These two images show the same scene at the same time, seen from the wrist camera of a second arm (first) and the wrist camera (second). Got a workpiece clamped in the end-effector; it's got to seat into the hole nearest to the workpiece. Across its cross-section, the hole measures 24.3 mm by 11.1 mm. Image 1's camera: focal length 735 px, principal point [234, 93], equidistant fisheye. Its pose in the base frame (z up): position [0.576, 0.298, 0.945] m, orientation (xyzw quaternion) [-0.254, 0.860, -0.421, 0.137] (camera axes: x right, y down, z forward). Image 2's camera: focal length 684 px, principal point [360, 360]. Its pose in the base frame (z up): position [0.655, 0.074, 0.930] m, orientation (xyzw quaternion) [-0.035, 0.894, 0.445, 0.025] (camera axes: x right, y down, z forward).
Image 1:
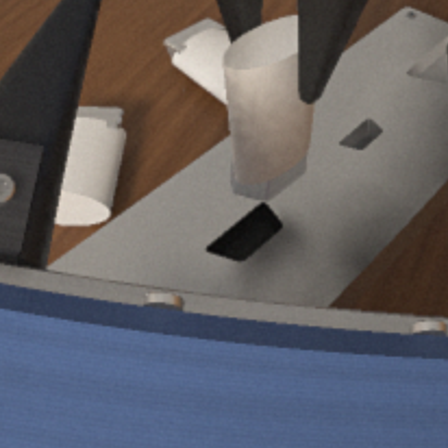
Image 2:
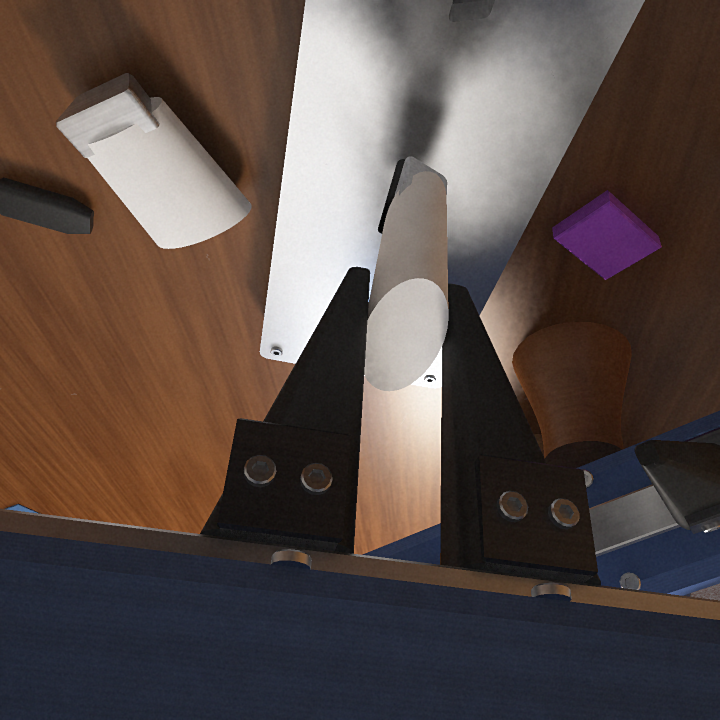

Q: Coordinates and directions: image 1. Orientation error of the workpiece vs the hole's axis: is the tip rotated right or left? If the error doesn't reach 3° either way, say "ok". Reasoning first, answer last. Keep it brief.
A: Tip at [273, 179]
30 mm back along its center line: [274, 85]
If it were straight, that would be at [274, 90]
The difference has a component of 0.3 px left
At about 4.11 px/mm, that's 0.3 / 4.11 = 0.1 mm
Its tail end leans asin(0.1 / 30) = 0° that way
Answer: ok
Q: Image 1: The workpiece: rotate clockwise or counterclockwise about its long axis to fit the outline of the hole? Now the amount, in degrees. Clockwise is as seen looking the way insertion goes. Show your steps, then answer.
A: Across its tip, its midline runs from [259, 171] to [287, 187]
Matched to the hole, that would run from [259, 171] to [287, 187]
So it's rolled about 0°
Answer: 0°
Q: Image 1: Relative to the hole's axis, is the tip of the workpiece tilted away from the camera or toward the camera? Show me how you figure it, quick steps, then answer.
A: Tip at [273, 179]
30 mm back along its center line: [274, 85]
If it were straight, that would be at [274, 90]
The difference has a component of 5.1 px away from the camera
At about 2.48 px/mm, that's 5.1 / 2.48 = 2.1 mm
Its tail end leans asin(2.1 / 30) = 4° that way, so its tip points toward the camera
Answer: Toward
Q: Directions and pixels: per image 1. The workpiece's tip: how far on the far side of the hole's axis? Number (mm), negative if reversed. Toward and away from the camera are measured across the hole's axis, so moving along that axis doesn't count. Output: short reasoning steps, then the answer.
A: Image 1: tip at [273, 179], hole at [248, 234]
Image 2: tip at [415, 202], hole at [408, 201]
Let g be the gap along the axis, d the offset away from image 1's camera, and s the offset to the right in image 1
s ≈ 6.6 mm
In image 1 it looks 14.7 mm out along the axis: 0.66 g + 0.75 d - 0.02 s = 14.7
In image 2 it looks 0.0 mm out along the axis: 0.64 g - 0.68 d - 0.37 s = 0.0
Solving: g = 12.8 mm, d = 8.5 mm
Answer: +8.5
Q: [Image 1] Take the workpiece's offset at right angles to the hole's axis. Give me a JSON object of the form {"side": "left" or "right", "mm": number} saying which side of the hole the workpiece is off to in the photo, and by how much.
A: {"side": "right", "mm": 6.6}
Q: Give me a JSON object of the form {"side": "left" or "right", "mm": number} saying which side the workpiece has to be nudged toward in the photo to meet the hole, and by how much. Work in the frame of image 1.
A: {"side": "left", "mm": 6.6}
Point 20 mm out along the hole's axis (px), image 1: [248, 181]
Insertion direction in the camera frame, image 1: [0.02, 0.79, 0.61]
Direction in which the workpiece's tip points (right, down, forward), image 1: [0.02, 0.83, 0.55]
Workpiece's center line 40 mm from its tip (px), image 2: [403, 329]
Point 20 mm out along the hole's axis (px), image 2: [405, 258]
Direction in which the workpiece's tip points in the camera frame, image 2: [0.11, -0.75, 0.65]
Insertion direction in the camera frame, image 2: [0.08, -0.79, 0.60]
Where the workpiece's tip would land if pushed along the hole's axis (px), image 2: [417, 167]
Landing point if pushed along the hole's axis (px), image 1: [272, 211]
